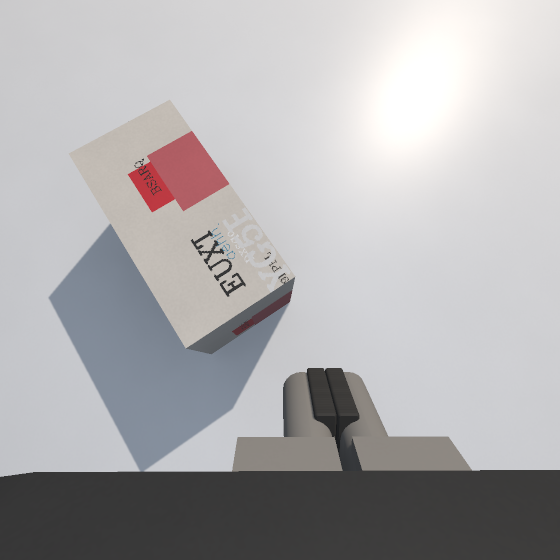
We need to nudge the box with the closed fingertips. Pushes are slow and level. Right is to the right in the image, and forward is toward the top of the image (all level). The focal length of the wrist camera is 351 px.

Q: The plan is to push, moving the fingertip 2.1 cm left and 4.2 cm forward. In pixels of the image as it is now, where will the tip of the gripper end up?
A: (259, 271)

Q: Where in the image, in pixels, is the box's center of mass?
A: (192, 236)

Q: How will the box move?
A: It slides, and turns counterclockwise by about 10° (seen from above).

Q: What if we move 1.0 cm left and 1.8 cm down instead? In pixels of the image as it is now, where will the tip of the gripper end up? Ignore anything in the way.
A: (289, 391)

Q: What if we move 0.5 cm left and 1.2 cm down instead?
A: (304, 393)

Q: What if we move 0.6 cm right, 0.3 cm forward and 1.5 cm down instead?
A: (335, 385)

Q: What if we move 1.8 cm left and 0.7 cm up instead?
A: (267, 397)

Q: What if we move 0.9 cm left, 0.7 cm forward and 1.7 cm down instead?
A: (291, 373)
